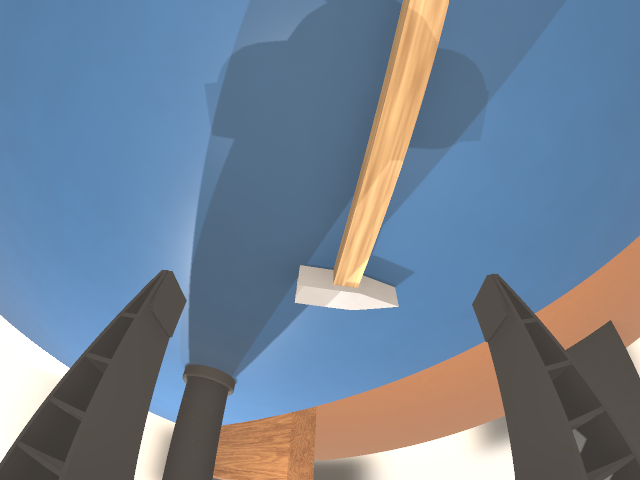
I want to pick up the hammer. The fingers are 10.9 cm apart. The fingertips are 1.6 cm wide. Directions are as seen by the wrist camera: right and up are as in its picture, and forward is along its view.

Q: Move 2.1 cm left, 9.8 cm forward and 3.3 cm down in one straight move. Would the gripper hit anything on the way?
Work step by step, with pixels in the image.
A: Path of the gripper's tip: (329, 292) to (294, 313)
Height above the table: 12.1 cm to 6.6 cm
Nothing is in the way.
Answer: No
